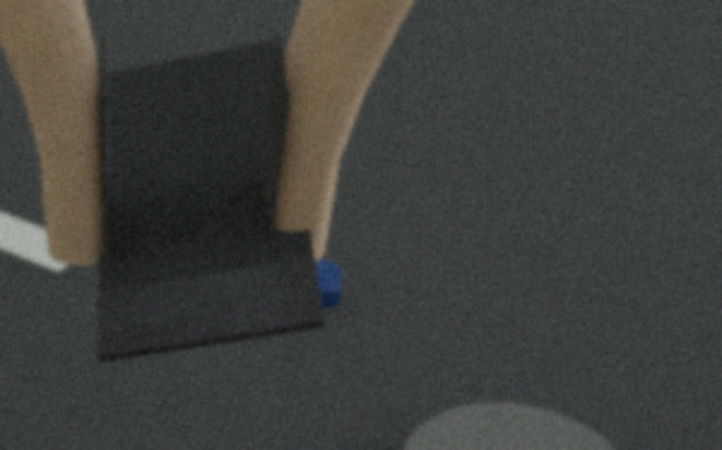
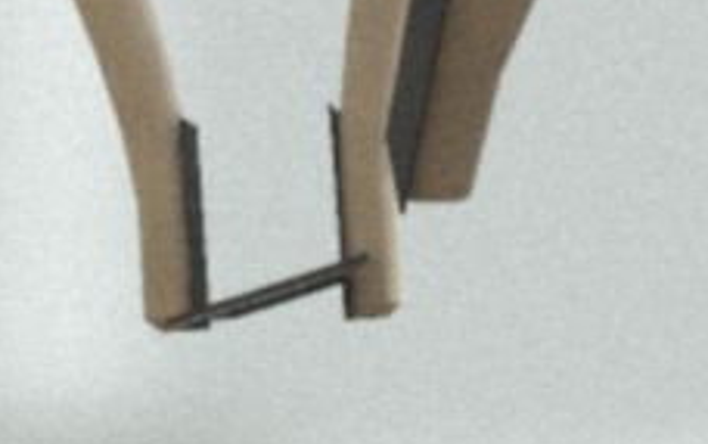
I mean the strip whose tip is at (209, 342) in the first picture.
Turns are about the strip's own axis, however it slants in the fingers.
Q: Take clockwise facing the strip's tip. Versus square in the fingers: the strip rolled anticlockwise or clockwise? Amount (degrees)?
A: anticlockwise, 14 degrees
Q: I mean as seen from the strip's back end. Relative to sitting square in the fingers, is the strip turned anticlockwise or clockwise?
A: clockwise
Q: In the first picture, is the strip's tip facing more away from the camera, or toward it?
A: toward
